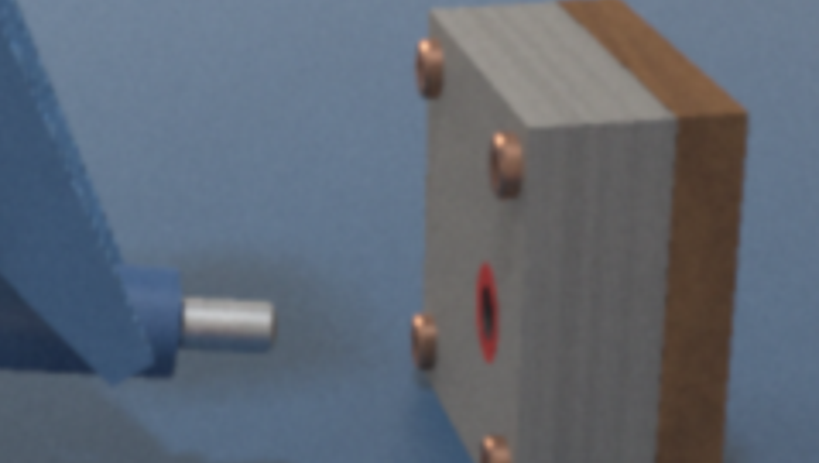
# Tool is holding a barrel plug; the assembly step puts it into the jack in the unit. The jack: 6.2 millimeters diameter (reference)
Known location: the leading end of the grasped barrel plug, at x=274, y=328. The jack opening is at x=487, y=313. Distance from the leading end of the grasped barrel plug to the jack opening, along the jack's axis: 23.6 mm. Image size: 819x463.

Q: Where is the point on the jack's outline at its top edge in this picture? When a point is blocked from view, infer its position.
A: x=486, y=284

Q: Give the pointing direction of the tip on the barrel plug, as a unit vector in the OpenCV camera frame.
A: [1.00, 0.04, 0.09]

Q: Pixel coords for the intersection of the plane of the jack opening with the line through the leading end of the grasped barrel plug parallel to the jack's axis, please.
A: x=489, y=314

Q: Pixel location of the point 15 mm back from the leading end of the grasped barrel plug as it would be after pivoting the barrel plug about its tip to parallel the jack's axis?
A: x=136, y=338

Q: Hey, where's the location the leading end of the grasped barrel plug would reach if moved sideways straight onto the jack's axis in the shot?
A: x=273, y=327

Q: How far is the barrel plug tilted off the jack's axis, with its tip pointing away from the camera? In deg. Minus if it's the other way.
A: 1.0

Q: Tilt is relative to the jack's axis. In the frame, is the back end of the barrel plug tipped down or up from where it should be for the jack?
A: up

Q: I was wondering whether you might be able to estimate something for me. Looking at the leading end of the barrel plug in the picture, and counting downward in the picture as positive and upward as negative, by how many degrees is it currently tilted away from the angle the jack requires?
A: +6.8°
